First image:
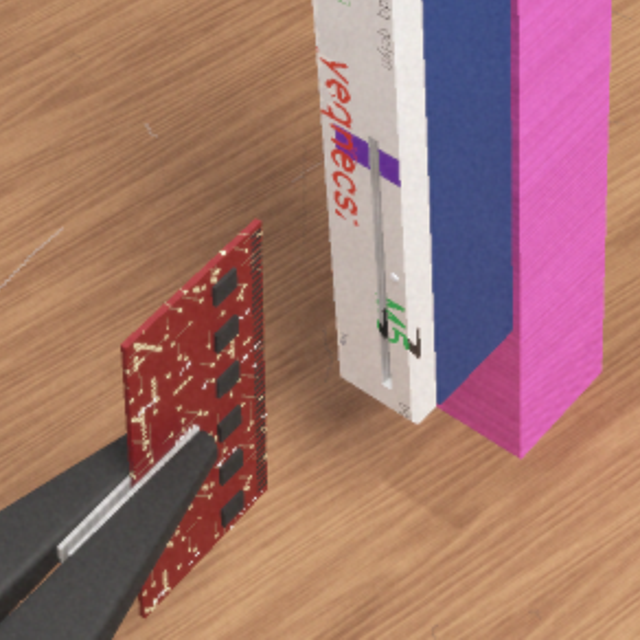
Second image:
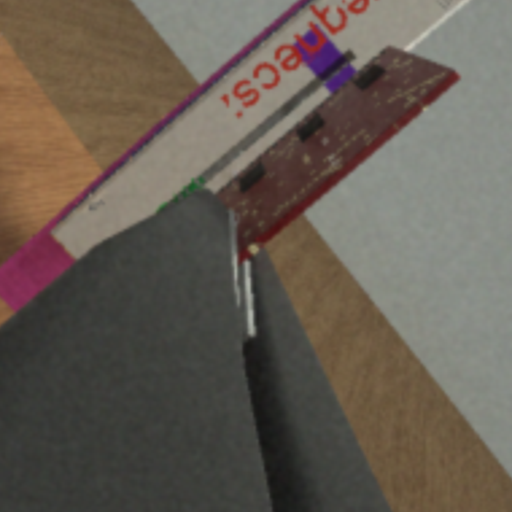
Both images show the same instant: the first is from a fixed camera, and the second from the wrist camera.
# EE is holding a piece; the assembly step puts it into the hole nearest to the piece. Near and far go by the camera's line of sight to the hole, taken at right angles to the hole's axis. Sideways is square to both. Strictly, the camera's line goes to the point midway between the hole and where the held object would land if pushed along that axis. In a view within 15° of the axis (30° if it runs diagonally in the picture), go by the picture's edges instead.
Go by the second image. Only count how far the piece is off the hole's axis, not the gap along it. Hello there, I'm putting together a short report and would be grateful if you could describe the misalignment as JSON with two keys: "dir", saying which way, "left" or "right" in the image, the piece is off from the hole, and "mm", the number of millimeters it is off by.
{"dir": "right", "mm": 6}
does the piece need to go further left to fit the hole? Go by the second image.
yes
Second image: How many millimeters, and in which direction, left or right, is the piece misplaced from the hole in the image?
6 mm, right
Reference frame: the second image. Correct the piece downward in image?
Yes
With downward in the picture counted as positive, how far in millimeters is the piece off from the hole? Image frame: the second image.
-5 mm
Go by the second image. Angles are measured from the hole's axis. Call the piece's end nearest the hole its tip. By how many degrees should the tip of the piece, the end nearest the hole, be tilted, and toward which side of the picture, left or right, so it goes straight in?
6° to the right
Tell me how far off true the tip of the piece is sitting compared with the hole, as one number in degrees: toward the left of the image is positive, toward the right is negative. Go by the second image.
6°
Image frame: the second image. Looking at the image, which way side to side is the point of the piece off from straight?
Left
